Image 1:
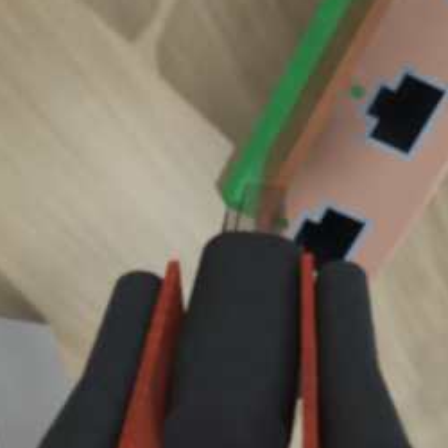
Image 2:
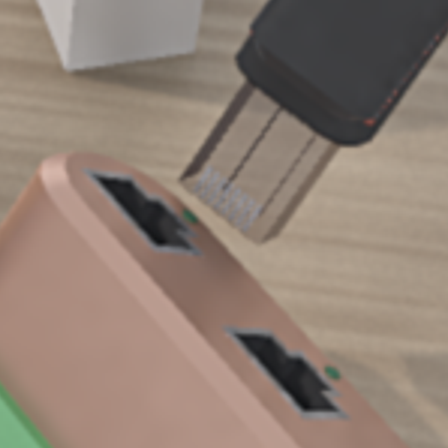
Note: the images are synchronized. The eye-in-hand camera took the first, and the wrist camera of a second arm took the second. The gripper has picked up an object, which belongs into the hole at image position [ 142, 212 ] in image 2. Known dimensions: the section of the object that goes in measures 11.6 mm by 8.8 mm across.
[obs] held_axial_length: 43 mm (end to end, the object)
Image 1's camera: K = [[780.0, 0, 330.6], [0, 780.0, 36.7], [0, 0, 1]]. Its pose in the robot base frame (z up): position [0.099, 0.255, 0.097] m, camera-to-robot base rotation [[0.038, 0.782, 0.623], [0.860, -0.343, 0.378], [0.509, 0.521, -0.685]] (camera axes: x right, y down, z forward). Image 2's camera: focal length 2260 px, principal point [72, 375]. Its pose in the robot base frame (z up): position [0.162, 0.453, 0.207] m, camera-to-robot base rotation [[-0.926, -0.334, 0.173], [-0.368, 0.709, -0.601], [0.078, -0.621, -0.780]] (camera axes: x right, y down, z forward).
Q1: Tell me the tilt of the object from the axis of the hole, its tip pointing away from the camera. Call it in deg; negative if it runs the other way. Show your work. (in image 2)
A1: If it were straight, the object would be seen about 71° from end-on
It's seen about 72° from end-on
Its back end leans 72 - 71 = 1° farther from the camera, so its tip points closer to the camera
Answer: -1
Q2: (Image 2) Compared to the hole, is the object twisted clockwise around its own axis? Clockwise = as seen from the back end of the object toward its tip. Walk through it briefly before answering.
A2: Across its tip, its midline runs from [186, 179] to [266, 242]
Matched to the hole, that would run from [195, 179] to [258, 243]
So it's rolled about 20° counterclockwise
Answer: no
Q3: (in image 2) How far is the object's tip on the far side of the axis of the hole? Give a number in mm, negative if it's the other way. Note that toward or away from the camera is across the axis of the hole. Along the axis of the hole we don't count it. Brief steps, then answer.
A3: Image 2: tip at [226, 211], hole at [142, 212]
Image 1: tip at [262, 216], hole at [330, 243]
Let g be the gap along the axis, d the offset away from image 2's camera, and s the offset to the right in image 2
s ≈ 7.4 mm
In image 2 it looks 5.5 mm out along the axis: 0.94 g + 0.35 d - 0.01 s = 5.5
In image 1 it looks -10.3 mm across the axis (right is positive): -1.0 d - 0.08 s = -10.3
Solving: g = 2.3 mm, d = 9.7 mm
Answer: +9.7
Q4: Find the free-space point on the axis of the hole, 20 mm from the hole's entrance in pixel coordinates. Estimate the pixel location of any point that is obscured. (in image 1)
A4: [331, 330]
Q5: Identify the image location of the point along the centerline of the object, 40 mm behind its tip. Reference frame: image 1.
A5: [226, 432]
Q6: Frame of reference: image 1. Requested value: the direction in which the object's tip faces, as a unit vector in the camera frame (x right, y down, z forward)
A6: [0.02, -0.37, 0.93]
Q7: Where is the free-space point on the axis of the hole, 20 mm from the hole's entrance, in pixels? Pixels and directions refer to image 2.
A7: [245, 64]
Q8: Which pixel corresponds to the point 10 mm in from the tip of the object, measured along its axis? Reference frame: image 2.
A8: [276, 139]
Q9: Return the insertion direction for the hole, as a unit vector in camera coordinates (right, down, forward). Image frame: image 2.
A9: [-0.53, 0.74, 0.42]
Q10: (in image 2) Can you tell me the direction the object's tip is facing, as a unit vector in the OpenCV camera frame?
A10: [-0.52, 0.76, 0.40]
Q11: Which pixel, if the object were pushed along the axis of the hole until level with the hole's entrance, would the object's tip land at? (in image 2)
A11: [215, 226]
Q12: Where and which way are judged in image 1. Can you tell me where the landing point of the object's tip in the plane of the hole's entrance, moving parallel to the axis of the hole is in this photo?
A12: [263, 209]
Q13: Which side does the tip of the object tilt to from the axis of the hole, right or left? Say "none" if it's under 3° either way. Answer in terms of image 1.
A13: none
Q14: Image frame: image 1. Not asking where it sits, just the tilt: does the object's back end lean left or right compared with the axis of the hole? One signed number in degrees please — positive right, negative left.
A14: -2
